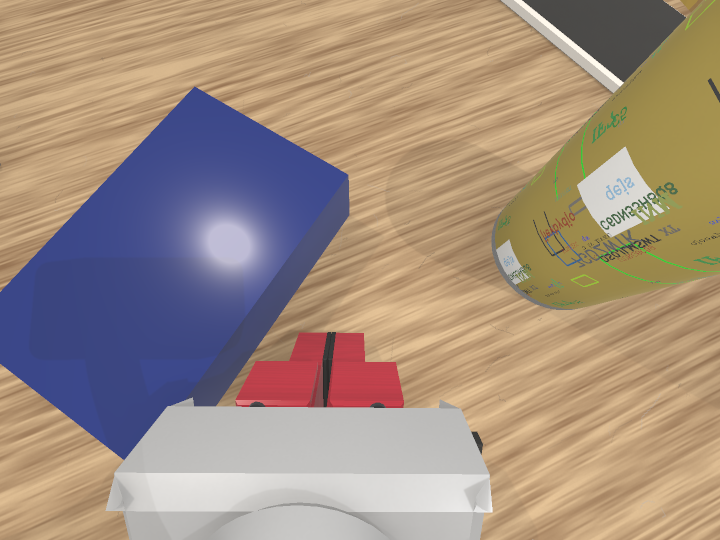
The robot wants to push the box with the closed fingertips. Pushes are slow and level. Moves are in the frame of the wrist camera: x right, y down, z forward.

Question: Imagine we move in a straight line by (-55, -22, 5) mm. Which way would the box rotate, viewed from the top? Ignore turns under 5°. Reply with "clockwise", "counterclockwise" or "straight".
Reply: clockwise

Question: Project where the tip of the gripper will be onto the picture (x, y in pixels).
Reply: (217, 306)

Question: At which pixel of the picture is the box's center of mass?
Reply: (192, 262)

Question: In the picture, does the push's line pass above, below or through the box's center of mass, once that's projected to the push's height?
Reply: Below it

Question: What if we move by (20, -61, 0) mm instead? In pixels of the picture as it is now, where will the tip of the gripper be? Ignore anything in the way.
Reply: (375, 221)

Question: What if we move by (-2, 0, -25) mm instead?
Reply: (321, 371)
